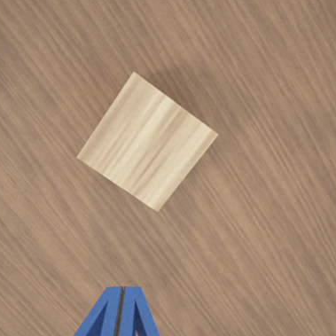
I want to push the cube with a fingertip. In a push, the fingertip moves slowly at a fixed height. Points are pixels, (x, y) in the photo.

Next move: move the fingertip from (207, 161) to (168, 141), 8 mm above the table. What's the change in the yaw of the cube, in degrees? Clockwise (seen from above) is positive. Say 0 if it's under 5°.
0
